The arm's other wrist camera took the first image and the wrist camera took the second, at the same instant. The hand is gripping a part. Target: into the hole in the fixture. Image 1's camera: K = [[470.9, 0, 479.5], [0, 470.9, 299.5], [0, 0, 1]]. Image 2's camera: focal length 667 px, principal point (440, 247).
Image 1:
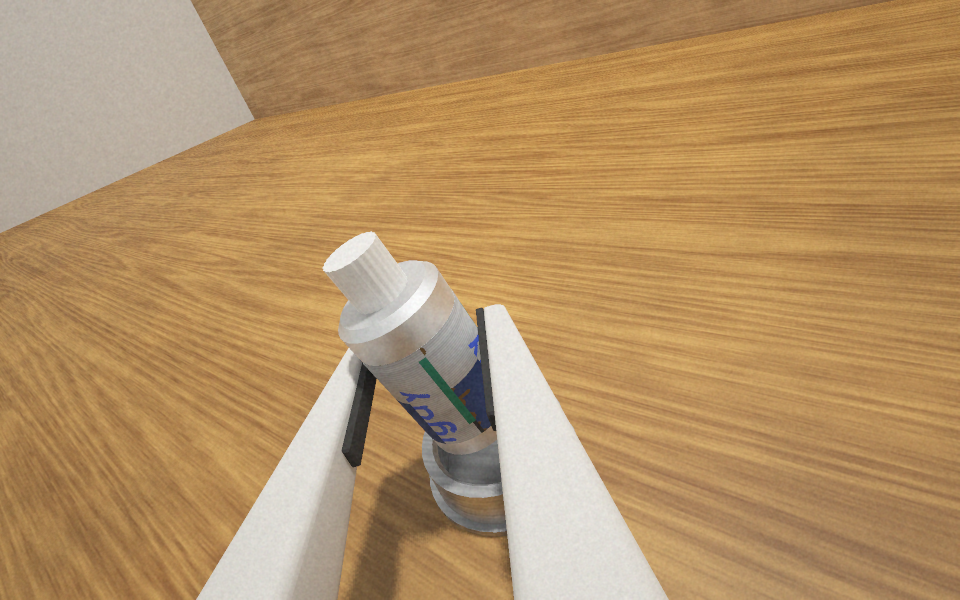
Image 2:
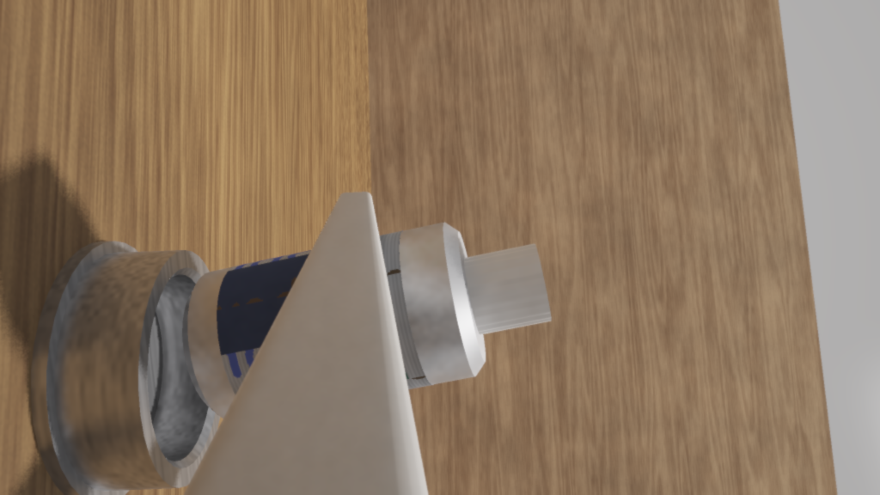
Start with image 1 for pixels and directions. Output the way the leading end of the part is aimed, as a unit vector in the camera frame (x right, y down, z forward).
[0.46, 0.72, 0.52]
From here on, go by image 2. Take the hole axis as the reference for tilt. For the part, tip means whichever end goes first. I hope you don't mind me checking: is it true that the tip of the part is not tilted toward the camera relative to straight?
Yes
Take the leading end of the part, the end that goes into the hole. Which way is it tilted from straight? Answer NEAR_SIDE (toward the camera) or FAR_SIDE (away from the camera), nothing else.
FAR_SIDE
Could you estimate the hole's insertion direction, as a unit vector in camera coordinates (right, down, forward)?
[-1.00, 0.04, -0.01]
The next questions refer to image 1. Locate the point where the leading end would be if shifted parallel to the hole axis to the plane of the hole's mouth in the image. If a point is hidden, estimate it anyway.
(483, 425)
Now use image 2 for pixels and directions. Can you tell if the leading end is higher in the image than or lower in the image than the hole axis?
Higher
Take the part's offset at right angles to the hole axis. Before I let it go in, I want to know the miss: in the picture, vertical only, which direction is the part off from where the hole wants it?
Up
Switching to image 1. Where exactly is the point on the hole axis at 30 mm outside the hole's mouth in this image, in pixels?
(457, 348)
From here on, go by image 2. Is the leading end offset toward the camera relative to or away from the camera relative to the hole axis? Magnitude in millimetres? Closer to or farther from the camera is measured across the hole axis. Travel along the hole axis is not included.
0 mm
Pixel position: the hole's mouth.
(189, 365)
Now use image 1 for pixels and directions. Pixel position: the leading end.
(478, 415)
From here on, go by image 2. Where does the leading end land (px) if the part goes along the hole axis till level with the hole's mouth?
(190, 348)
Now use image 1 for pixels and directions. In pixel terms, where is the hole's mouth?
(491, 429)
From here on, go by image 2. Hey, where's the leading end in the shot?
(215, 347)
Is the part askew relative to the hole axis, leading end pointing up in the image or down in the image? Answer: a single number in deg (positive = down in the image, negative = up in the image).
+9
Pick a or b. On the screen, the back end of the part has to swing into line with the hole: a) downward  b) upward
a
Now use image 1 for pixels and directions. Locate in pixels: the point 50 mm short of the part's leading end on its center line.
(371, 278)
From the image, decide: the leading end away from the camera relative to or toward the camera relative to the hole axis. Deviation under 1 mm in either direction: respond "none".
Away
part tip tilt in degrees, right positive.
11
